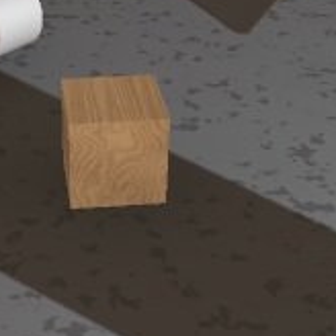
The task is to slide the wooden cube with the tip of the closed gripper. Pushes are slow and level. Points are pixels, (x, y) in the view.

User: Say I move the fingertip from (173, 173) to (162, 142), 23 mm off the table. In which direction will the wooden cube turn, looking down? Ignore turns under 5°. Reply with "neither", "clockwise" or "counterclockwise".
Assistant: counterclockwise
